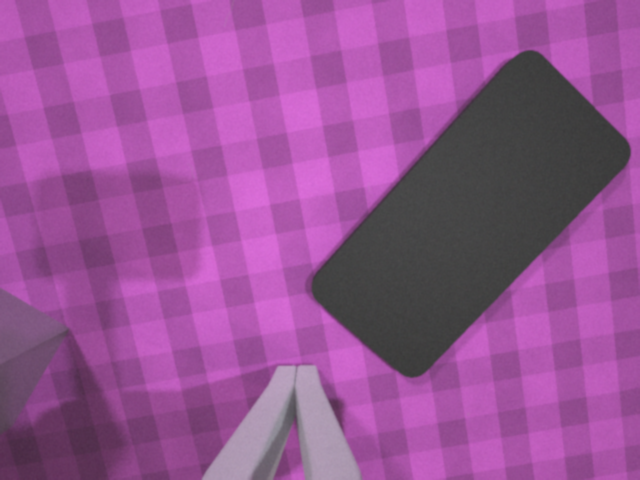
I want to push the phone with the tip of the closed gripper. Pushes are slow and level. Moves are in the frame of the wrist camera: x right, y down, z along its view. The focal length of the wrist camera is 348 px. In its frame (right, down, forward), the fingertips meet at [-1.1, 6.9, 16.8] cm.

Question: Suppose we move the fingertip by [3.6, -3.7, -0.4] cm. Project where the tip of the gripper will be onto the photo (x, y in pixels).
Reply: [372, 308]

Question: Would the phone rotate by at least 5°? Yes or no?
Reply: No
